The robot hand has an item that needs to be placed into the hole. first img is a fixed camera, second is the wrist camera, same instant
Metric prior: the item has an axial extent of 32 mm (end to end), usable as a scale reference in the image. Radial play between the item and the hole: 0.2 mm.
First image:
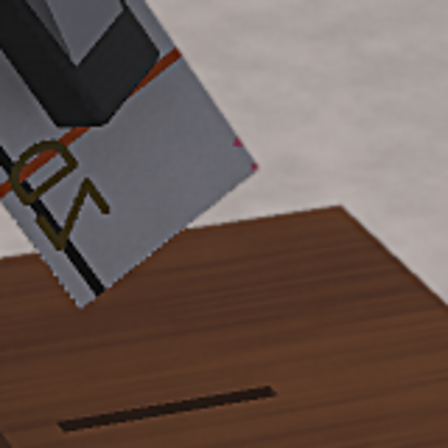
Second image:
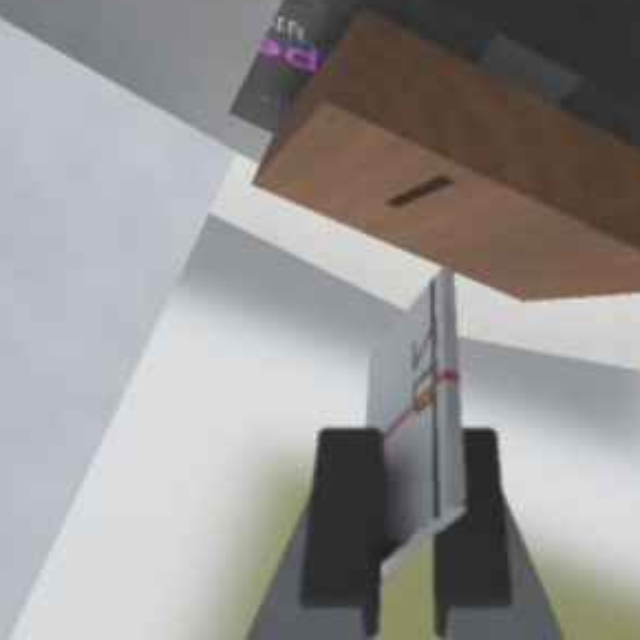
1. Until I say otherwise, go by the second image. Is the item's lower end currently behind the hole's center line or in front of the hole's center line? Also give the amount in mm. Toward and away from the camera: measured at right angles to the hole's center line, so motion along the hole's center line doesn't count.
Behind, 3.8 mm
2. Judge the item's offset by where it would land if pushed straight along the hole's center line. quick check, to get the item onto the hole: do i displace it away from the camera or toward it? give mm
toward the camera, 3.8 mm
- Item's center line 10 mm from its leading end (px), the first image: [118, 166]
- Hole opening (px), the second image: [416, 193]
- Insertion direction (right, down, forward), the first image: [0.02, 0.90, 0.44]
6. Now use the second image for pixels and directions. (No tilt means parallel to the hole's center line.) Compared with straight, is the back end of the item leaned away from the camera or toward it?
Toward the camera
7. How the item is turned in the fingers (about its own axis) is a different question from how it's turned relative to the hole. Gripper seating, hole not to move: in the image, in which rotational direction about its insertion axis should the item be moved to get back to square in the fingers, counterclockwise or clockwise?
Counterclockwise
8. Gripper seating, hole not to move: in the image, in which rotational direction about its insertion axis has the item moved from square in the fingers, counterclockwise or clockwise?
Clockwise
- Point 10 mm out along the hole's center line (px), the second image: [395, 253]
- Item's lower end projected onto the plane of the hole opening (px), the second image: [443, 209]
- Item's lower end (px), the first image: [167, 236]
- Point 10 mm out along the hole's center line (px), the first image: [168, 323]
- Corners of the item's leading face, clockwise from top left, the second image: [441, 266], [454, 271], [381, 357], [369, 354]
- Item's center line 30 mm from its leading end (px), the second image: [406, 532]
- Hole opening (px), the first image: [168, 408]
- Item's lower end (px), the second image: [409, 315]
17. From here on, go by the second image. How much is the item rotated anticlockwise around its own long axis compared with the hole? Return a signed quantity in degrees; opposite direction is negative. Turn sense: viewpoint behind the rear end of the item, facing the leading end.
0
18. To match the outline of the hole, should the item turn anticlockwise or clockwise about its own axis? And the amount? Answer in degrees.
0°
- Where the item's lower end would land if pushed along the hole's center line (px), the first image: [167, 382]
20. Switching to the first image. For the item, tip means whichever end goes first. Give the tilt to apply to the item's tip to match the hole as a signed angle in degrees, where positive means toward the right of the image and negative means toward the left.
-31°
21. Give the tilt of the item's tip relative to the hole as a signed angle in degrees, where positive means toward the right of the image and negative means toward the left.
+31°
